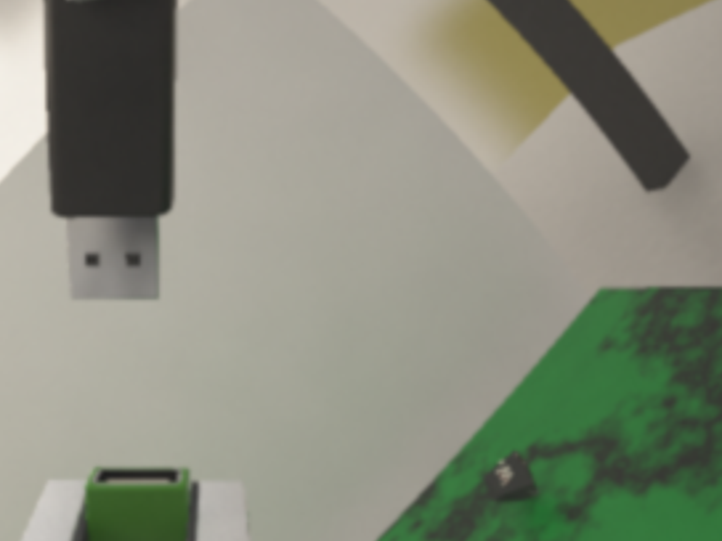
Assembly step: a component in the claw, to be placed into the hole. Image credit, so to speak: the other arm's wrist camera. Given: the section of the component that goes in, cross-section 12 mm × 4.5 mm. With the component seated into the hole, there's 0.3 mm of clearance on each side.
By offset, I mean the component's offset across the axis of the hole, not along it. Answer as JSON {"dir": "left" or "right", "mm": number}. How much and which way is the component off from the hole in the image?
{"dir": "left", "mm": 1.9}
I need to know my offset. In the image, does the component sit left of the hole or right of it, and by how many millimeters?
Left of it, 1.9 mm
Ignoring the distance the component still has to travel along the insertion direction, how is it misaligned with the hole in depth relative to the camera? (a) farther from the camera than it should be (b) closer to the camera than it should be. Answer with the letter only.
b
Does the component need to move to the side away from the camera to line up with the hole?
Yes
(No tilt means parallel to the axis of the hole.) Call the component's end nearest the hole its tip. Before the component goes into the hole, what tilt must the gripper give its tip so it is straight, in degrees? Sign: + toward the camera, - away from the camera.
+13°
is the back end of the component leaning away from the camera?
no
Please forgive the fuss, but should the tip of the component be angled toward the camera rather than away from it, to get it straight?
Yes
